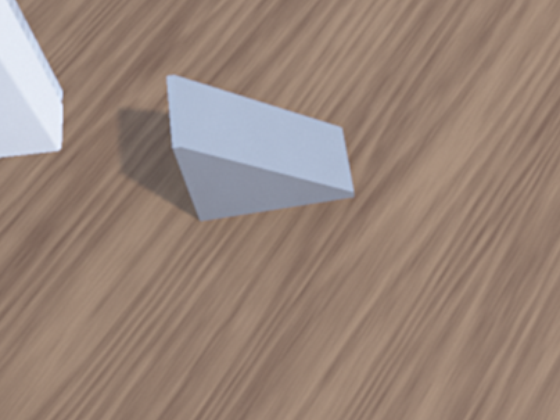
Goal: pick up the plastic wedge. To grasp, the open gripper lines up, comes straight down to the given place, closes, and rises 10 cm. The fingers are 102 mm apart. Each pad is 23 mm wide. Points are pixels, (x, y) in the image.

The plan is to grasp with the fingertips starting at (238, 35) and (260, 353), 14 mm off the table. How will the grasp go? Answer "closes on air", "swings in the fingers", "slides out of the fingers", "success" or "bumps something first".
success
